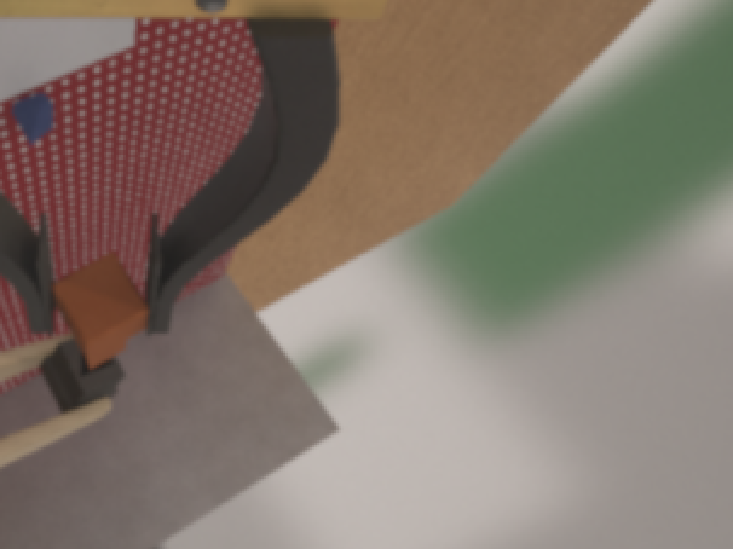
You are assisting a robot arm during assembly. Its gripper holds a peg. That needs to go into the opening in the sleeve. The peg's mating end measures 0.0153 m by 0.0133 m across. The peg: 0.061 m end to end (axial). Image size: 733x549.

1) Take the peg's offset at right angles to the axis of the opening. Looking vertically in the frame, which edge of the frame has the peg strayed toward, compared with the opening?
The bottom edge

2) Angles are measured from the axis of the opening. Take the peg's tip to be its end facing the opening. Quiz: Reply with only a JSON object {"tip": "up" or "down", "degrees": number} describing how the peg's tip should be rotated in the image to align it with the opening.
{"tip": "down", "degrees": 11}

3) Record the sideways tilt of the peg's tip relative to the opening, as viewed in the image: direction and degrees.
Right, 18°

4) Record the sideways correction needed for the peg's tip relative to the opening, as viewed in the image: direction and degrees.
Left, 18°
